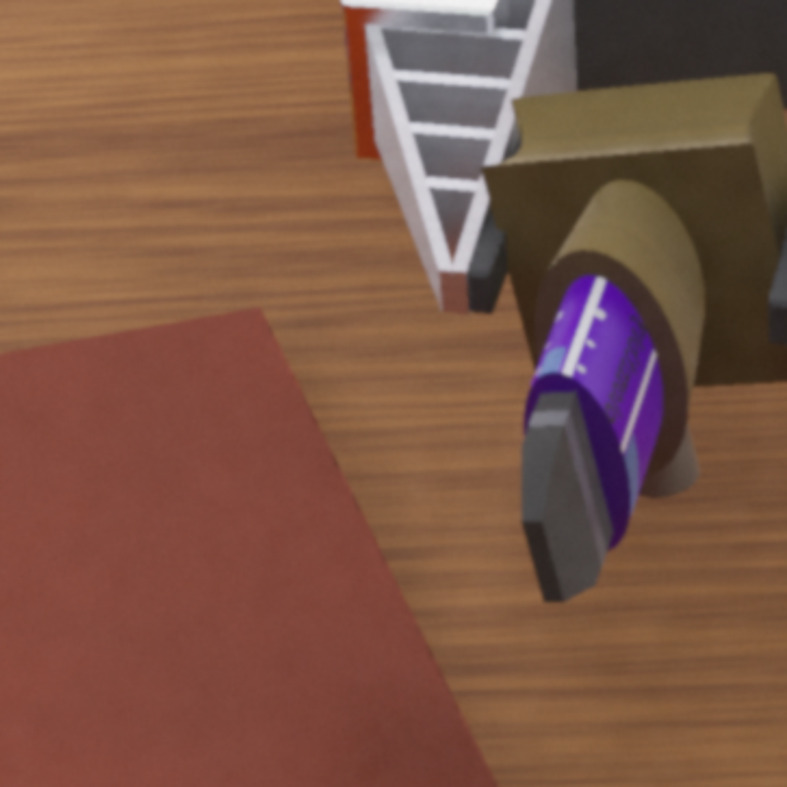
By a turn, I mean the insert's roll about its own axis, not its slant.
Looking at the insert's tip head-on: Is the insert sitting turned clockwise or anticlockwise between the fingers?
Anticlockwise
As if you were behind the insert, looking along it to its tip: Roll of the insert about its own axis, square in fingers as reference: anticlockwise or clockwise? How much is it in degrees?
11 degrees clockwise
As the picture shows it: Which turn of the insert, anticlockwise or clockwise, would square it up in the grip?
Clockwise
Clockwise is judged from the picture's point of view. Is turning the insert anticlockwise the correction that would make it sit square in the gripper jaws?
No
